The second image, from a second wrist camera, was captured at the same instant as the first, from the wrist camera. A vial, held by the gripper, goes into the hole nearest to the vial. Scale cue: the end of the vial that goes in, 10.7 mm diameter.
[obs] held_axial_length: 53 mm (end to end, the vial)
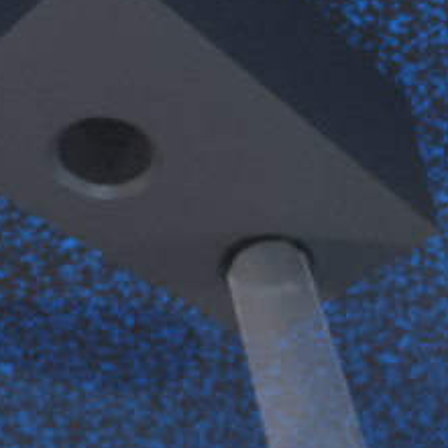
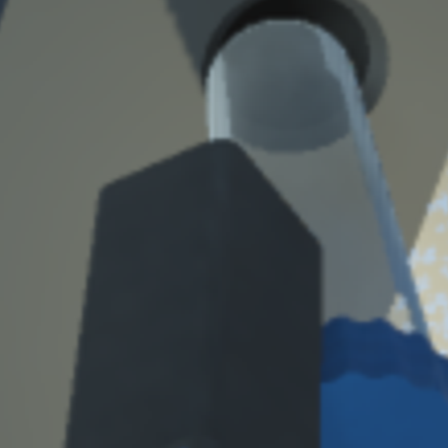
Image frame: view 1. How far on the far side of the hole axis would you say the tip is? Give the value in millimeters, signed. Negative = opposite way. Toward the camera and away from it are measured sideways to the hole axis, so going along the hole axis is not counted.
-1.5
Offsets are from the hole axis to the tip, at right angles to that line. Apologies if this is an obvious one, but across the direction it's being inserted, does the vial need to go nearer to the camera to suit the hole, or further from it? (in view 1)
further
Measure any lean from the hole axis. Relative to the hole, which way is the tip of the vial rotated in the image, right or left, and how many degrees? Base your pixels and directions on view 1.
Left, 9 degrees
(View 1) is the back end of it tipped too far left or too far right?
right
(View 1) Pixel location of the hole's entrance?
(267, 267)
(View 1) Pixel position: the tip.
(266, 265)
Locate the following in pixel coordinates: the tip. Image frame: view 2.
(281, 87)
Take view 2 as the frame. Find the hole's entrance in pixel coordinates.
(296, 68)
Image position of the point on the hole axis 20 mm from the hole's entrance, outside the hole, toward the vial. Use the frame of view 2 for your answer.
(347, 223)
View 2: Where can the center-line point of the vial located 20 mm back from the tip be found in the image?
(302, 206)
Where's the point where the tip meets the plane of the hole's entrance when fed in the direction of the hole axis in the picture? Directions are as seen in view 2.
(279, 80)
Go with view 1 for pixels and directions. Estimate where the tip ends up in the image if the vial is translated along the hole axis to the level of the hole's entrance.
(266, 260)
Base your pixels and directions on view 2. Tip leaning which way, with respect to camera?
Away from the camera.
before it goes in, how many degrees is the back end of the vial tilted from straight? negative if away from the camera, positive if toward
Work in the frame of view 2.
+9°
